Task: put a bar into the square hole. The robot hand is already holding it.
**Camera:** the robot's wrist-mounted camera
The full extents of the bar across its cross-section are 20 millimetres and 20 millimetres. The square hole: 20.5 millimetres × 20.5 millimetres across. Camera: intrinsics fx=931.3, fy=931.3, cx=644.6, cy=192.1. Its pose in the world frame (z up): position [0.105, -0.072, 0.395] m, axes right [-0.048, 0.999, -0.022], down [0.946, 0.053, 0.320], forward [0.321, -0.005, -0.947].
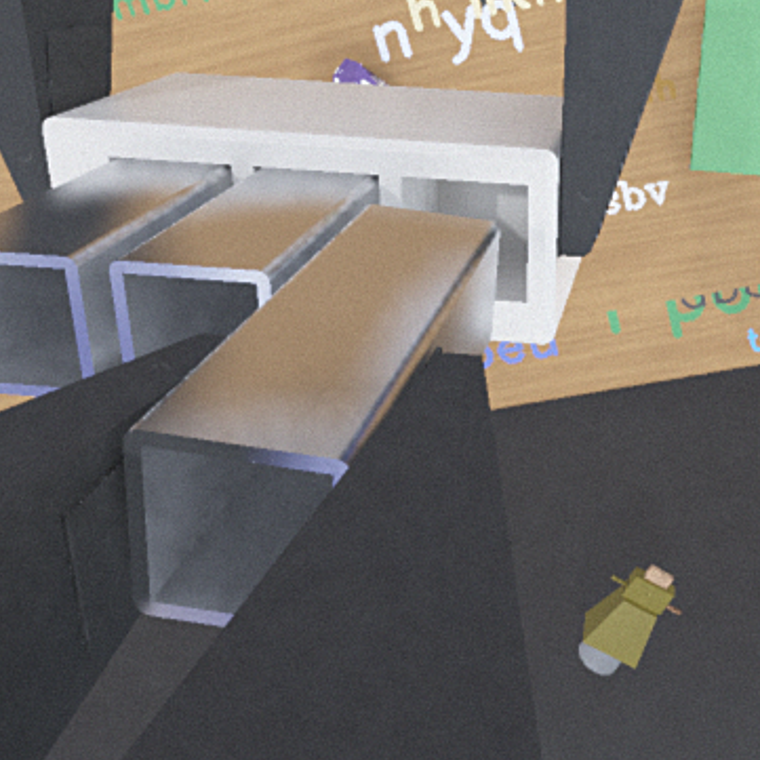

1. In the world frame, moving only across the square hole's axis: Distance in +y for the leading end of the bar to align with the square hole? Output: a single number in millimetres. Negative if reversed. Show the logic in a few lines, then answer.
Move right ≈ 1.9 mm, along [-0.05, 1.00, 0.05]
Move down in the image ≈ 0.0 mm, along [1.00, 0.05, 0.00]
y: 1.9 × 1.0 + 0.0 × 0.05 = 1.9 mm
So: +1.9

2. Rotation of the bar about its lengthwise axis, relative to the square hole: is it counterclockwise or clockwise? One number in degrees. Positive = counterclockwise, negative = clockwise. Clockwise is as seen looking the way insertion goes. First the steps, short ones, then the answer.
Across its tip, its midline runs from (362, 266) to (495, 285)
Matched to the square hole, that would run from (362, 270) to (495, 280)
So it's rolled about 4° clockwise
So: -4

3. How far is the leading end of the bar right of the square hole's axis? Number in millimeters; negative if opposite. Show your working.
Tip at (428, 275), square hole at (465, 240)
Gap along the axis ≈ 14.1 mm
Pushed straight in, it lands at (454, 240)
Its miss has a component of 11.3 px left
Scale that way ≈ 6.09 px/mm
Offset = 11.3 / 6.09 = 1.9 mm
So: -1.9

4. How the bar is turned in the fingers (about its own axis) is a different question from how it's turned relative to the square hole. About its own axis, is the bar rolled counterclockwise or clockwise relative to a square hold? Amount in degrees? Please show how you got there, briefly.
Across its tip, its midline runs from (362, 266) to (495, 285)
Square in the fingers, that would run from (362, 270) to (495, 280)
So it's rolled about 4° clockwise
So: Clockwise, 4°

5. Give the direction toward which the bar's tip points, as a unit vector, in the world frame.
[0.00, 0.05, -1.00]
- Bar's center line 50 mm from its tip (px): (279, 483)
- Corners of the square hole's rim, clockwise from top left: (400, 176), (528, 184), (527, 303), (405, 293)
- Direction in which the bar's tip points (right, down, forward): [0.07, -0.32, 0.95]
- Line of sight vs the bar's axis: 29°
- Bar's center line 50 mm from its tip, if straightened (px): (280, 482)
